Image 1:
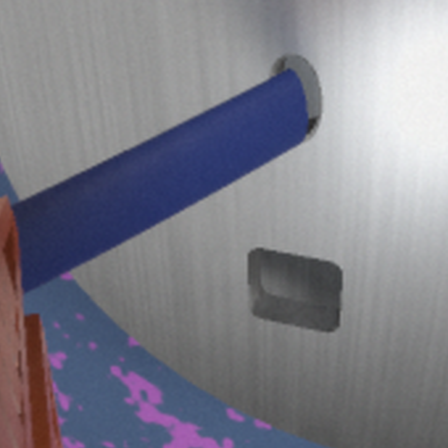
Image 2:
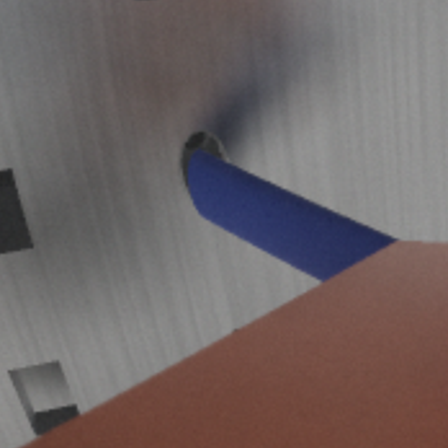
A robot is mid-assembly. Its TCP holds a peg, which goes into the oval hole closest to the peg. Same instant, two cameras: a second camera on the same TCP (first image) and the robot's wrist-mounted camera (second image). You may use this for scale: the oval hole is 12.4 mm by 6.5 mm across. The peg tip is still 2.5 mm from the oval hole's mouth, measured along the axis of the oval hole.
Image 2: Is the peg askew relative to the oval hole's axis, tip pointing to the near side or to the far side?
Near side
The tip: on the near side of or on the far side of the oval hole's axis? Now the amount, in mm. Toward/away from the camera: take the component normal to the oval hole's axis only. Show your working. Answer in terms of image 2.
Image 2: tip at [204, 185], oval hole at [205, 173]
Image 1: tip at [293, 107], oval hole at [294, 100]
Let g be the gap along the axis, d the offset away from image 2's camera, and s the offset to the right in image 2
s ≈ -0.7 mm
In image 2 it looks 1.4 mm out along the axis: 0.47 g + 0.88 d + 0.01 s = 1.4
In image 1 it looks 0.9 mm out along the axis: 0.56 g - 0.69 d + 0.45 s = 0.9
Solving: g = 2.5 mm, d = 0.3 mm
Answer: 0.3 mm to the far side
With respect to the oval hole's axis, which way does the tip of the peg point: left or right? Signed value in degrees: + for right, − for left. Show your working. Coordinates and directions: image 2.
Tip at [204, 185]
20 mm back along its center line: [299, 233]
If it were straight, that would be at [228, 263]
The difference has a component of 77.5 px right
At about 8.09 px/mm, that's 77.5 / 8.09 = 9.6 mm
Its rear end leans asin(9.6 / 20) = 29° that way, so its tip points left
Answer: -29
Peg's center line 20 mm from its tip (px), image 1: [169, 174]
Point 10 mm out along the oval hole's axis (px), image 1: [270, 141]
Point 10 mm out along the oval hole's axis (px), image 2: [216, 208]
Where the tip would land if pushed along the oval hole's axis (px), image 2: [201, 177]
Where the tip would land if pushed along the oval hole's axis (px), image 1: [299, 98]
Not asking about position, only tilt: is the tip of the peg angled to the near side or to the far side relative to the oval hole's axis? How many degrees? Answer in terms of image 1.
14° to the near side
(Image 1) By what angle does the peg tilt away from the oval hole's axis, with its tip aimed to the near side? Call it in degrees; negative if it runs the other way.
14
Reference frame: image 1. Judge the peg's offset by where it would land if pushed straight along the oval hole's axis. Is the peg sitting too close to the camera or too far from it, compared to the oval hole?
Too close
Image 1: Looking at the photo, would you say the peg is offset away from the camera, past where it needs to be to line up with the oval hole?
No
